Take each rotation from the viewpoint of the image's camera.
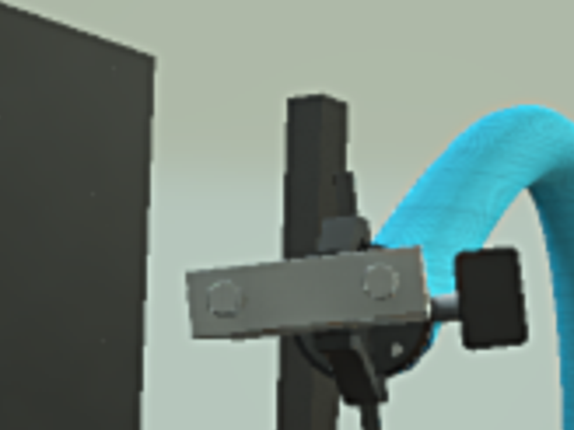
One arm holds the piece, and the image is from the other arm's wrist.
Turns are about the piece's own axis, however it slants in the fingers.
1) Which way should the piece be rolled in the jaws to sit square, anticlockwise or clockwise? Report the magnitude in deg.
0°
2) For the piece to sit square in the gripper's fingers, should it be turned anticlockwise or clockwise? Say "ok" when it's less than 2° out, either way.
ok
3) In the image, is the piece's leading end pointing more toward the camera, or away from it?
Toward
